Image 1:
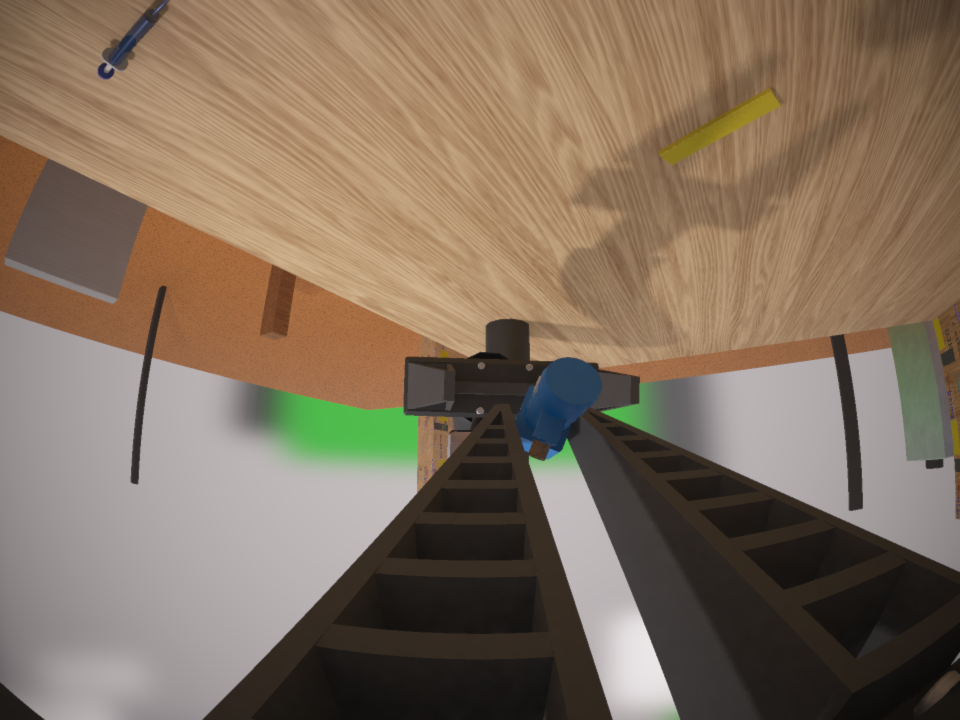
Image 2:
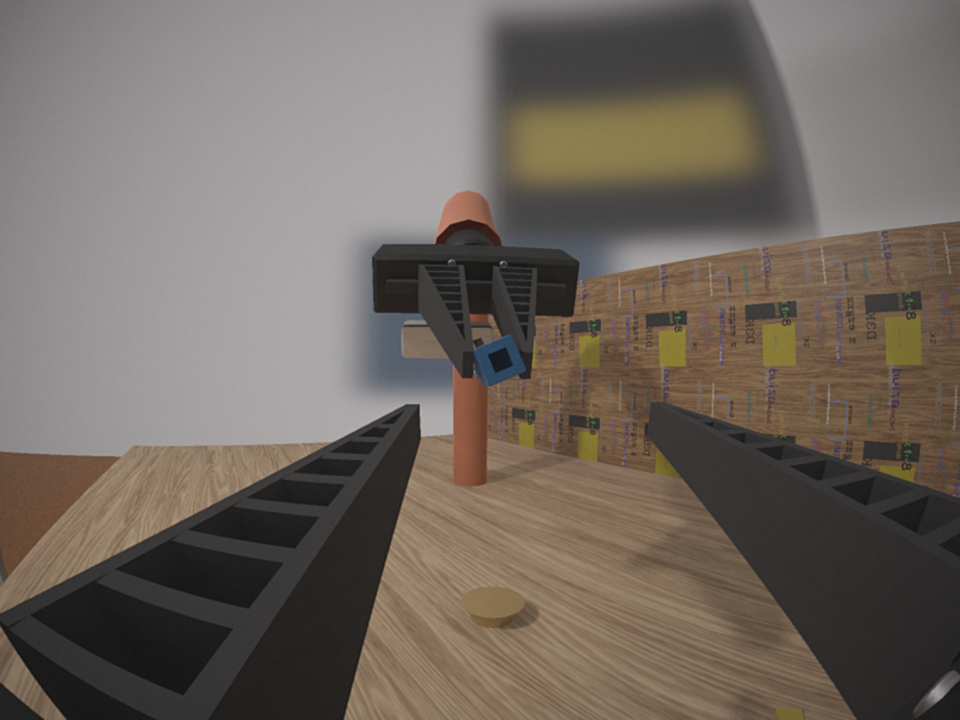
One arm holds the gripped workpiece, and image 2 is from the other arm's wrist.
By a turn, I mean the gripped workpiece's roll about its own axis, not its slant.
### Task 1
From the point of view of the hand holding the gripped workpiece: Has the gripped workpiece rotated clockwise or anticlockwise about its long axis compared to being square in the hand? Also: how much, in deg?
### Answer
23 deg clockwise

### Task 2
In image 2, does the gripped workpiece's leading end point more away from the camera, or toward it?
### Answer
Toward

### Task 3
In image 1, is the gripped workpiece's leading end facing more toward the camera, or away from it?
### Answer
Away

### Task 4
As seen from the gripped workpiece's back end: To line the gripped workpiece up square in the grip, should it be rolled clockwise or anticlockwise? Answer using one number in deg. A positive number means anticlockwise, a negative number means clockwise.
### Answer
23
